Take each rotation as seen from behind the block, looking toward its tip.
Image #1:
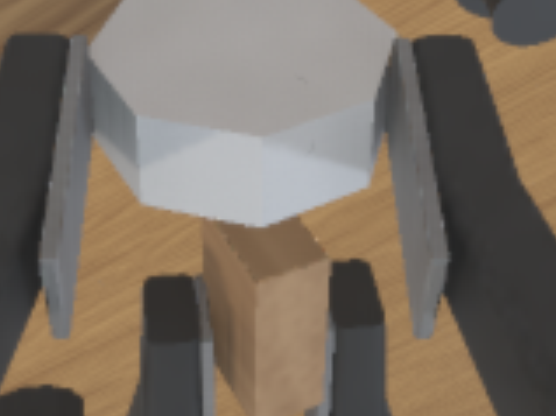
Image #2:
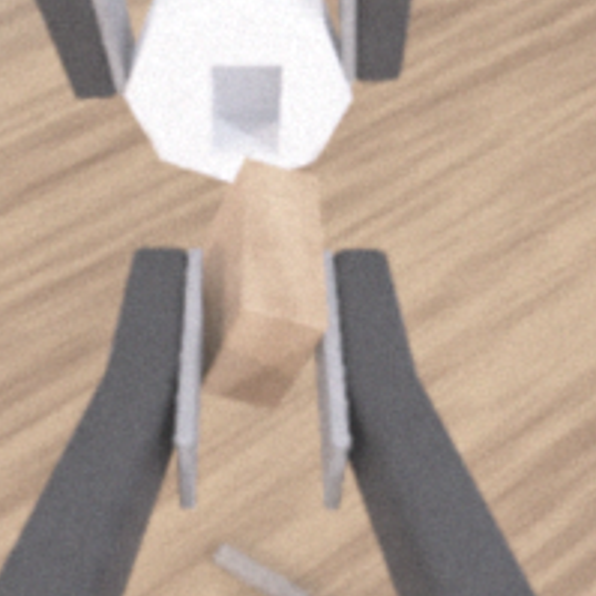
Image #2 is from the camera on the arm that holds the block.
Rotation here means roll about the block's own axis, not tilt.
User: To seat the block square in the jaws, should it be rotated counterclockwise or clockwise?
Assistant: Counterclockwise

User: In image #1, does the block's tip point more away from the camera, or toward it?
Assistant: Toward

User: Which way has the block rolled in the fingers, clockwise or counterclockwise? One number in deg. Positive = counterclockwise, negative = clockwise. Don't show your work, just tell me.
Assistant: -20
